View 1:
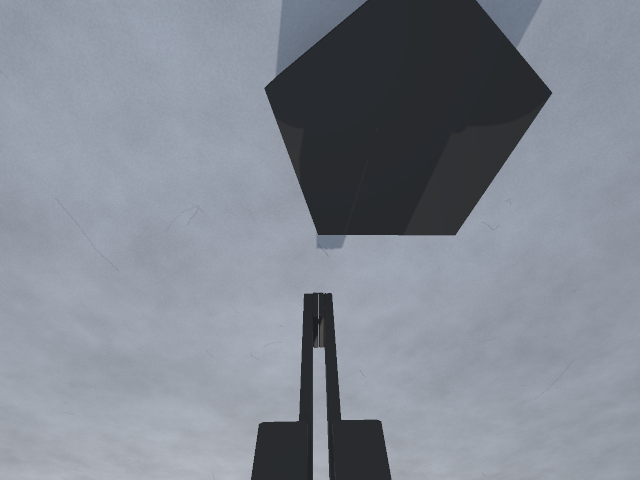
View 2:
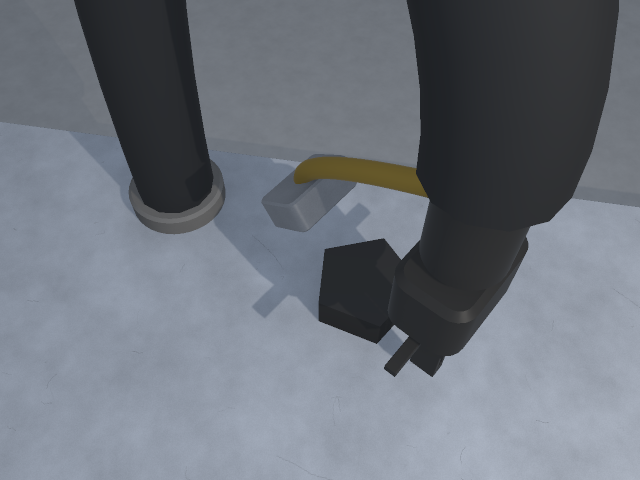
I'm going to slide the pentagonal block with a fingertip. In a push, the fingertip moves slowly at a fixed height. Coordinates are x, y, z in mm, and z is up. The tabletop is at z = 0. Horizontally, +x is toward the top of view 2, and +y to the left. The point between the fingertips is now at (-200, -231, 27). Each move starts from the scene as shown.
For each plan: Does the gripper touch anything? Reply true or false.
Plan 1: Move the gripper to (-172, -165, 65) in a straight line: false
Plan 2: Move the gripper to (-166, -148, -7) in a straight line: true
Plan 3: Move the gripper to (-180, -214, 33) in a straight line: false
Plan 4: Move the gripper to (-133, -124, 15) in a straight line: true
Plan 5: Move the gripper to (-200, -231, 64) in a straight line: false
